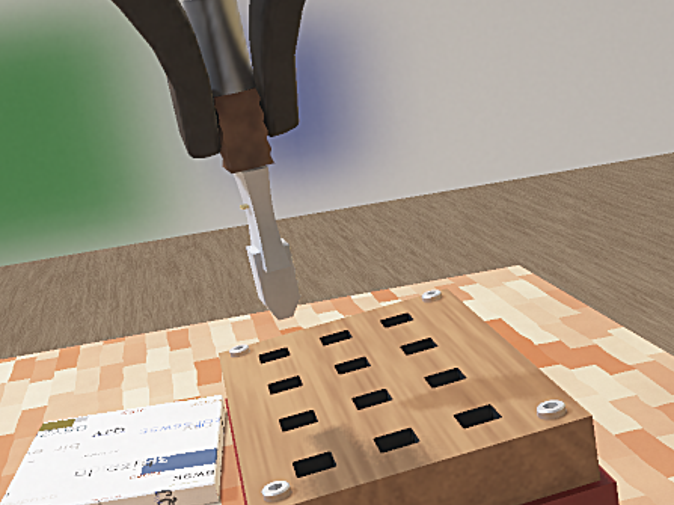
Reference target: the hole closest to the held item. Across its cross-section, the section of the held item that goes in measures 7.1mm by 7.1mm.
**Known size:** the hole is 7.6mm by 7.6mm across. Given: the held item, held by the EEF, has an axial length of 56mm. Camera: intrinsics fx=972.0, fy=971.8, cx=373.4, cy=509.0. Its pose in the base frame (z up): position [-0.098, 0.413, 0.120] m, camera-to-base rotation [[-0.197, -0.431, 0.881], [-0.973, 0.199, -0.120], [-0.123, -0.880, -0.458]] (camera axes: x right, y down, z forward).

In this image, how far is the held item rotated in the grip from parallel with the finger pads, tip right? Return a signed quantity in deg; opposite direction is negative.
-3
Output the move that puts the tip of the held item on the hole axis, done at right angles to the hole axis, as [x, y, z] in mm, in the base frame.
[0.1, 3.0, -0.3]
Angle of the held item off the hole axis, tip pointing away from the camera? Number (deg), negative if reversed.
1
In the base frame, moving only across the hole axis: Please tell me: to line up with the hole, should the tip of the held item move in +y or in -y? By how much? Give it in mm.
+y, 3 mm
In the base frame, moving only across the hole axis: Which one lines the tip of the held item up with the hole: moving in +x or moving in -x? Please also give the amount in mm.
0 mm
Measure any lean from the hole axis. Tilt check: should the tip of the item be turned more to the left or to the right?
right
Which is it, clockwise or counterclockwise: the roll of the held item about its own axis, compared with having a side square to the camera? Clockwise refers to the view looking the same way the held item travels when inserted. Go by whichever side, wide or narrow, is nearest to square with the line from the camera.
counterclockwise
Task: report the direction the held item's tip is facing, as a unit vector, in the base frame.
[0.02, -0.06, -1.00]
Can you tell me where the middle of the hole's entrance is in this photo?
(298, 420)
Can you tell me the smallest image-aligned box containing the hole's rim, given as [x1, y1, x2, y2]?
[278, 409, 318, 432]
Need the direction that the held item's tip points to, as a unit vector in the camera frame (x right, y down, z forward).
[0.18, 0.86, 0.49]
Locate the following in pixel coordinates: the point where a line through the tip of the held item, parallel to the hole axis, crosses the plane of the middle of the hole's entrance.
(312, 416)
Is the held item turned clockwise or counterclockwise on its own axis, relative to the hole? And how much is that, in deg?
counterclockwise, 5 degrees
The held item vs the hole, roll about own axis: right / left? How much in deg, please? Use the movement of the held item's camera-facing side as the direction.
right, 5 degrees
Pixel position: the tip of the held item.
(284, 316)
